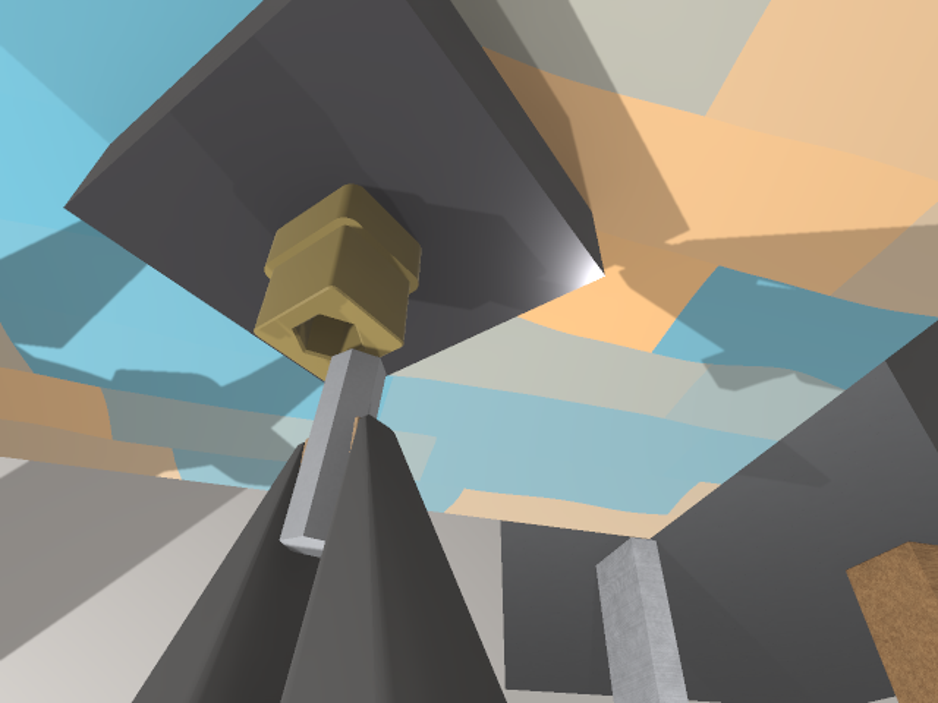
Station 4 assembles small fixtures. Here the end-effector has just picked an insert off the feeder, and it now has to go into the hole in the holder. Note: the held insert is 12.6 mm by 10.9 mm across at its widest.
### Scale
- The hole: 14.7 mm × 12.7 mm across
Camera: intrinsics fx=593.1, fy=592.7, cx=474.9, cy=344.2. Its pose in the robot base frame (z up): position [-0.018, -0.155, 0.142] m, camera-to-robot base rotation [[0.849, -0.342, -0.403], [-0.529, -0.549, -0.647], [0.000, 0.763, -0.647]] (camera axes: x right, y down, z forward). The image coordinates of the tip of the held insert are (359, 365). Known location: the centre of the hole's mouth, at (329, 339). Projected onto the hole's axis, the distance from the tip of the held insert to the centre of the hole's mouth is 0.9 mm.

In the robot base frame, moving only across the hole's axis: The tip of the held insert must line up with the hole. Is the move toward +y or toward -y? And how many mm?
+y, 10 mm
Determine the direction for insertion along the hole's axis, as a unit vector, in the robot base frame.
[0.00, 0.00, -1.00]
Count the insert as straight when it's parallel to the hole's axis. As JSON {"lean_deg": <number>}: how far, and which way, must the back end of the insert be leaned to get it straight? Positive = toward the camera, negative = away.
{"lean_deg": 5}
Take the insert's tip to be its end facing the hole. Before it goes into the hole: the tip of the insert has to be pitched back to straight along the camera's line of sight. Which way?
Away from the lens
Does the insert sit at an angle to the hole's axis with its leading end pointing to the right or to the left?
right
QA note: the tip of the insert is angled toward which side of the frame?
Right
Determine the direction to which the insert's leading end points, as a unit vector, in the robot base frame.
[0.11, 0.01, -0.99]
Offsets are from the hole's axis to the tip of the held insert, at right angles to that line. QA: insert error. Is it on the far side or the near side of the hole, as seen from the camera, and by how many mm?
Far side, 6 mm
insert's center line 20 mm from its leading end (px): (339, 446)
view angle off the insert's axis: 58 deg
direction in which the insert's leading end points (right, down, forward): [0.09, -0.80, 0.59]
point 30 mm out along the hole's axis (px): (303, 464)
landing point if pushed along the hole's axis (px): (360, 362)
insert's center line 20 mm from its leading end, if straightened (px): (346, 443)
